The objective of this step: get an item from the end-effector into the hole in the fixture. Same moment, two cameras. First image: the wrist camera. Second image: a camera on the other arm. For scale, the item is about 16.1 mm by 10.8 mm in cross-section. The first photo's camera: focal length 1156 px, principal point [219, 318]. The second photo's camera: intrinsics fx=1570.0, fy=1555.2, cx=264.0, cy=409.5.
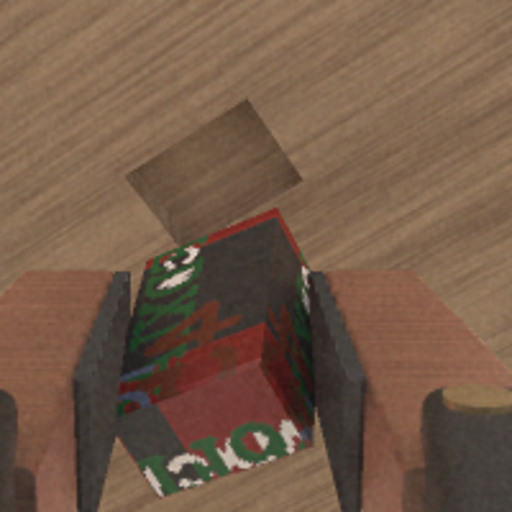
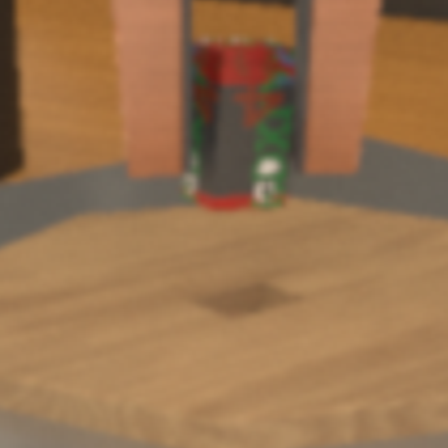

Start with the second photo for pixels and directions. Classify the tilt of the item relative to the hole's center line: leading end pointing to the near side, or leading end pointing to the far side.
near side

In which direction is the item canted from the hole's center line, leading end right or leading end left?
left

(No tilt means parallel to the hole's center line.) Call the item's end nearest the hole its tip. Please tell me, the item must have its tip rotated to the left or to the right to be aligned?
To the right.

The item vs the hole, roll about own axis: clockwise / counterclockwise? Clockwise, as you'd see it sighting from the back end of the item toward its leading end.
clockwise

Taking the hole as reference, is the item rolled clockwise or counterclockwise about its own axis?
clockwise

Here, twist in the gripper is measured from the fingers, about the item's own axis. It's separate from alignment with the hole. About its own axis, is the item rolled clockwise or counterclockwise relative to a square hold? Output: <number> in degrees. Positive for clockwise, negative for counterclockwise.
-27.1

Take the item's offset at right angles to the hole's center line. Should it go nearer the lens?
Yes
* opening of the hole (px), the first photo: [214, 178]
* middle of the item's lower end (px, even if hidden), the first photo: [233, 270]
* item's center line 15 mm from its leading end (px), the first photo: [221, 346]
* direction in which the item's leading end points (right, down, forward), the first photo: [0.09, -0.54, 0.84]
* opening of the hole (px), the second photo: [247, 299]
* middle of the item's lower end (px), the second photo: [233, 203]
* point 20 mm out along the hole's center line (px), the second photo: [247, 196]
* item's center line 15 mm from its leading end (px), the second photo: [240, 122]
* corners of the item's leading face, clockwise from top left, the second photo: [184, 198], [254, 194], [282, 207], [212, 212]
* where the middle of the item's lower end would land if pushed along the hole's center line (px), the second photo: [234, 294]
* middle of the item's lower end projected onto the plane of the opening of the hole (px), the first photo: [231, 200]

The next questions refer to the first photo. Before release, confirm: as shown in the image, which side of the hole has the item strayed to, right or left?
Right

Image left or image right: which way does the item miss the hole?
Image right
